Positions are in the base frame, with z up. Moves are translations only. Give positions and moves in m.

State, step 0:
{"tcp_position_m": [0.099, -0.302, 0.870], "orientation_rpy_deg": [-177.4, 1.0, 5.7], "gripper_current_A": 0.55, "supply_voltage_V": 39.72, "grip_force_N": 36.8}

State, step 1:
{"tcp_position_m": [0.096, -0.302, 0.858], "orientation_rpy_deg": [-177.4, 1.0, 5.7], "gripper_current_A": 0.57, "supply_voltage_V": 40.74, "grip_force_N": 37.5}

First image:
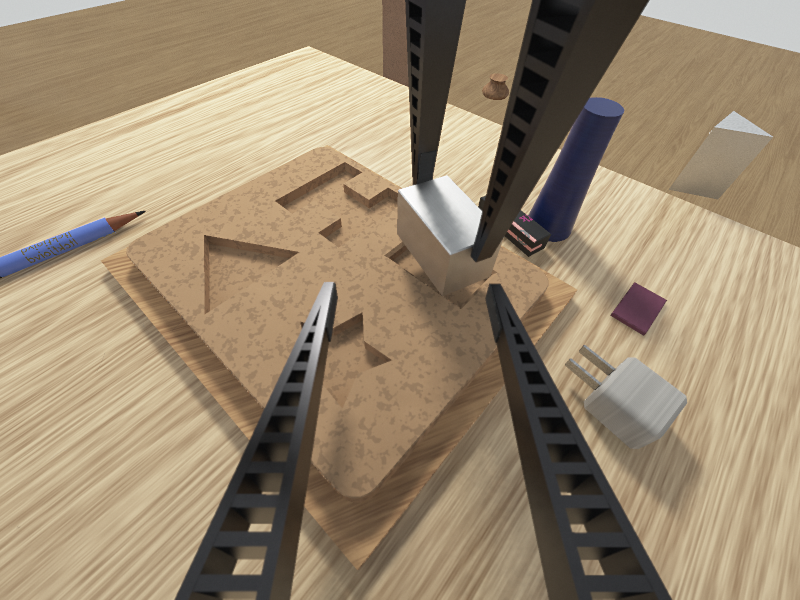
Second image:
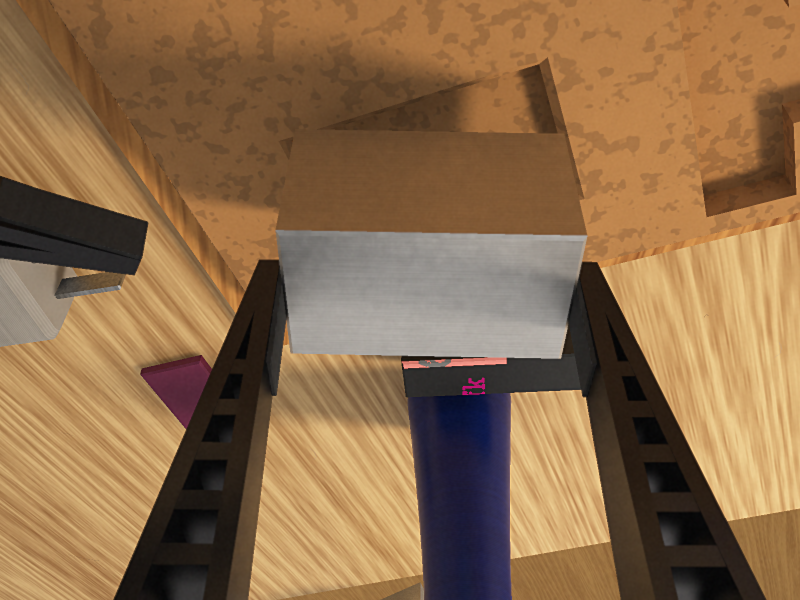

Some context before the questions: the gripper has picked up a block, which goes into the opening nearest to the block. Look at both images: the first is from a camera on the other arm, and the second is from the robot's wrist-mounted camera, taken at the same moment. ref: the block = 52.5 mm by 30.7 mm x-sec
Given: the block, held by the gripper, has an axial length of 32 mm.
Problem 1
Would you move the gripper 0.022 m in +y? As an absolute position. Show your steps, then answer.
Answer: Now at [0.096, -0.302, 0.858]
Move by [0.000, 0.022, 0.000]
x: 0.096 + 0.000 = 0.096
y: -0.302 + 0.022 = -0.280
z: 0.858 + 0.000 = 0.858
Answer: [0.096, -0.280, 0.858]
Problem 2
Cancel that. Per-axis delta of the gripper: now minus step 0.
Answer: [-0.003, 0.000, -0.012]
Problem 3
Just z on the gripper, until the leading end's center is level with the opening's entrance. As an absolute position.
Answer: [0.096, -0.302, 0.848]
